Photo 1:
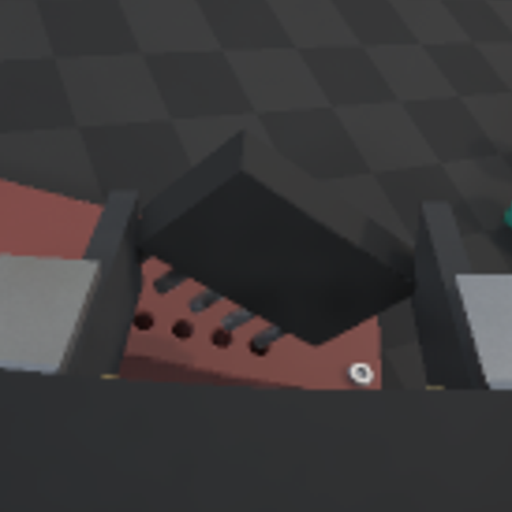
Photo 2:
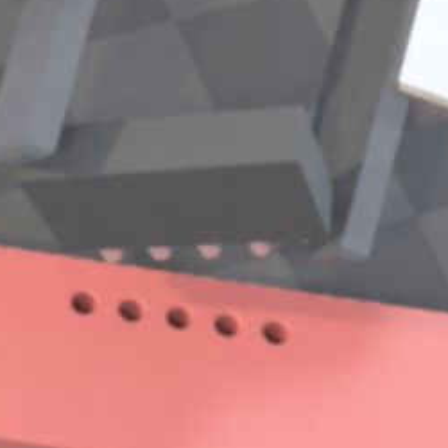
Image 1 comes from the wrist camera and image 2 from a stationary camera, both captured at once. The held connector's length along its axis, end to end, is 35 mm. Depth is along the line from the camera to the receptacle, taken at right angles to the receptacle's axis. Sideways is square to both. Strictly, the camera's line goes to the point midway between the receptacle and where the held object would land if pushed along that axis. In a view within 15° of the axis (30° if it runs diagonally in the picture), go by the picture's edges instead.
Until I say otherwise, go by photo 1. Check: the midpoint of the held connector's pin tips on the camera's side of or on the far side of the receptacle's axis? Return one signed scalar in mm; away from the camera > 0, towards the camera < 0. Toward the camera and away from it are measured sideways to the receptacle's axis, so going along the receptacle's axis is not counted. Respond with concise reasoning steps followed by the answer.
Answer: Photo 1: bottom at (194, 306), receptacle at (182, 329)
Photo 2: bottom at (211, 249), receptacle at (179, 316)
Let g be the gap along the axis, d the offset away from photo 1's camera, and s the offset to the right in photo 1
s ≈ 0.0 mm
In photo 1 it looks 4.8 mm out along the axis: 0.55 g + 0.83 d = 4.8
In photo 2 it looks 11.9 mm out along the axis: 0.46 g - 0.89 d - 0.01 s = 11.9
Solving: g = 16.2 mm, d = -5.0 mm
=> -5.0

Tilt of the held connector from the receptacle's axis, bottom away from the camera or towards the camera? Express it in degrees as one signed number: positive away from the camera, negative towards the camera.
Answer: -10

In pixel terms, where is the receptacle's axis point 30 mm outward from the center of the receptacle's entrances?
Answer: (226, 244)

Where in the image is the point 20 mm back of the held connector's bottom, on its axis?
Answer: (272, 257)

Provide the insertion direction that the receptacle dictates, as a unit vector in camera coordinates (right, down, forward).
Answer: [-0.33, 0.69, 0.64]

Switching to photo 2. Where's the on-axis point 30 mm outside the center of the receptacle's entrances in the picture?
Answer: (218, 234)

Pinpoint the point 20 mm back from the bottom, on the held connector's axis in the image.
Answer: (180, 191)

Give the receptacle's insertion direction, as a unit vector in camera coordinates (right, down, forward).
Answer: [0.02, 0.41, 0.91]

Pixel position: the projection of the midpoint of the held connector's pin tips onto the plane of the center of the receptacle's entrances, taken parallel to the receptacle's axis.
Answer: (190, 292)

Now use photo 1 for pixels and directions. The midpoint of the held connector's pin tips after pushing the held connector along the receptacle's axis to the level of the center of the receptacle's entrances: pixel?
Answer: (173, 348)
